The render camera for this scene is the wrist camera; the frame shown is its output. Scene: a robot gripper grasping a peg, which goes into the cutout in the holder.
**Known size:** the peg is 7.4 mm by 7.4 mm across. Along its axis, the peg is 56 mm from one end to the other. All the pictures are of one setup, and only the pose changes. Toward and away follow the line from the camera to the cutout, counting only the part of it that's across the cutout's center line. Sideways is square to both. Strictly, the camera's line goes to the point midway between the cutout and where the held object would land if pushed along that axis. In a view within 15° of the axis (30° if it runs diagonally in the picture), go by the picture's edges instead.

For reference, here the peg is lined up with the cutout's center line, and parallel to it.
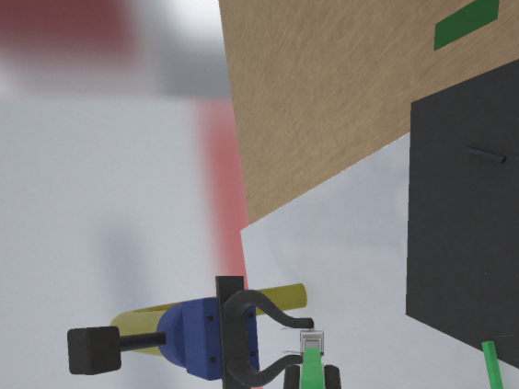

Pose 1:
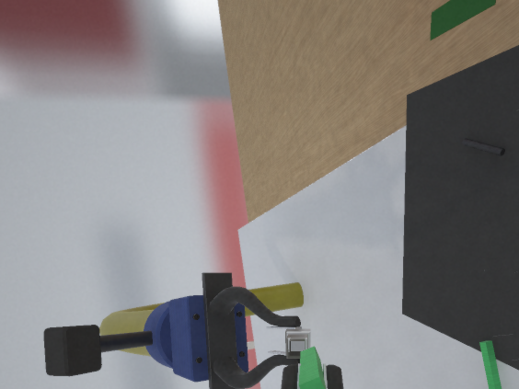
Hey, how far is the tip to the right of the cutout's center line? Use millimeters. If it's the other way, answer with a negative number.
6.8
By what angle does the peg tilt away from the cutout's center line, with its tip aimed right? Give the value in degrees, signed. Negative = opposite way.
-1.1
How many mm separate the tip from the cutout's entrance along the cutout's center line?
Hard to tell from nearly end-on: about 0 to 20 mm. A side view would settle it.

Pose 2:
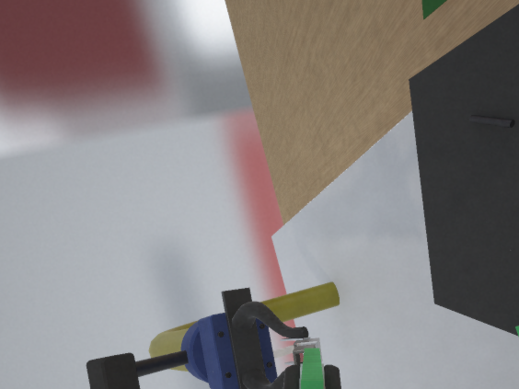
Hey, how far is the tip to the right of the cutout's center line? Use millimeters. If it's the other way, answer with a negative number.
2.5
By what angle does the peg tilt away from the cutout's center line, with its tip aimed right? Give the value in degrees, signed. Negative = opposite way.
-5.5
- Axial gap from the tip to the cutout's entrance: 7.4 mm

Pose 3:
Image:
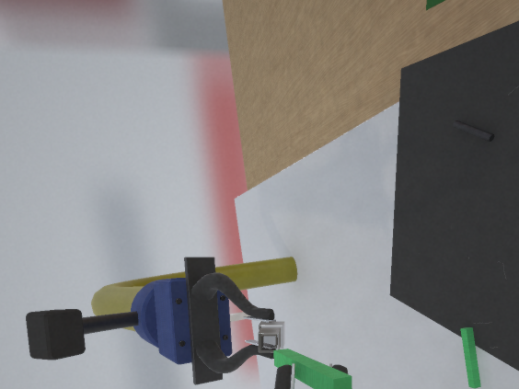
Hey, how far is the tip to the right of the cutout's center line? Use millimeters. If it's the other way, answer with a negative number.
8.4
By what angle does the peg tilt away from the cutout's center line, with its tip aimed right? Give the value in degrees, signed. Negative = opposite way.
-23.1
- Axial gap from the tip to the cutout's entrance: 13.3 mm

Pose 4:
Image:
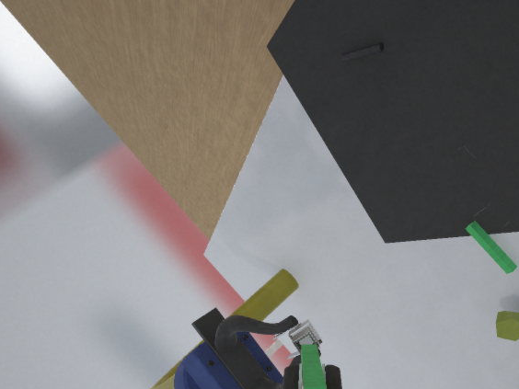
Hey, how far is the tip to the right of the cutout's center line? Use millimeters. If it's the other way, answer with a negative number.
0.9
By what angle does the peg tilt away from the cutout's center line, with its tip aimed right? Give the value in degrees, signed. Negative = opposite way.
0.0
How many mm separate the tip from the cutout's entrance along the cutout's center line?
Hard to tell from nearly end-on: about 2 to 22 mm. A side view would settle it.

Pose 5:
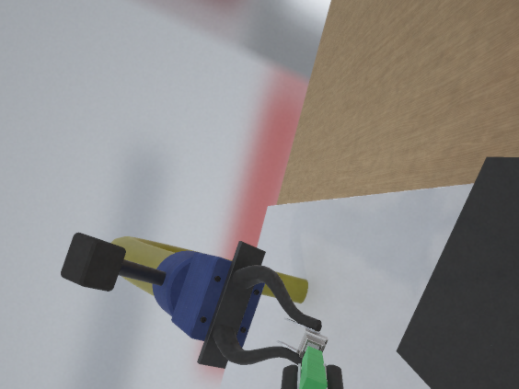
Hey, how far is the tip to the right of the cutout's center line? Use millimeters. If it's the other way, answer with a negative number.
0.1
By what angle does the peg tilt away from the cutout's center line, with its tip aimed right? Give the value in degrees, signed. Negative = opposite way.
-0.2
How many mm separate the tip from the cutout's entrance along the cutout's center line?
Hard to tell from nearly end-on: about 5 to 24 mm. A side view would settle it.

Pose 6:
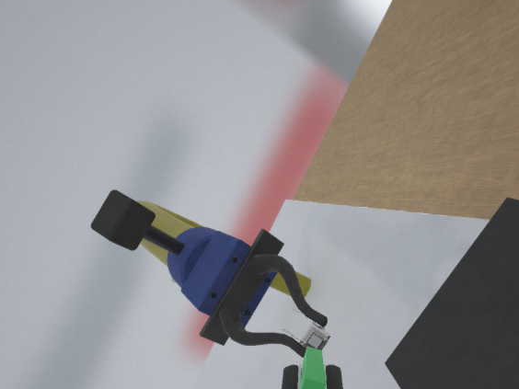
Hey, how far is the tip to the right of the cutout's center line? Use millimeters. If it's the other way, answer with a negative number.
-1.6
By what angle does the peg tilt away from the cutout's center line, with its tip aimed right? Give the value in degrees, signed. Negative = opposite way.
0.0
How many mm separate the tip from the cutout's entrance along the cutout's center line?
Hard to tell from nearly end-on: about 19 to 40 mm. A side view would settle it.

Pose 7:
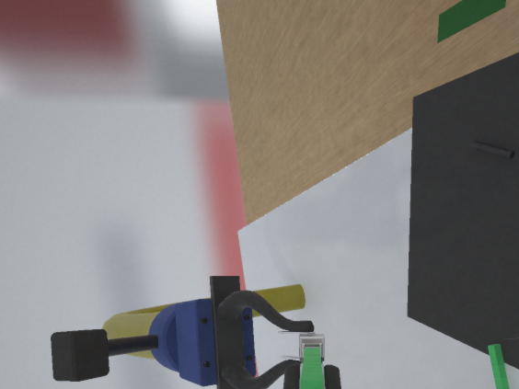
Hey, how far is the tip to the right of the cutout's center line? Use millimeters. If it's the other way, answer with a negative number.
0.0
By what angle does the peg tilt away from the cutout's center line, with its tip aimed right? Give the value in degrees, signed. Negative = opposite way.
0.4
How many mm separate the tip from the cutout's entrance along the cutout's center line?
Hard to tell from nearly end-on: about 0 to 17 mm. A side view would settle it.
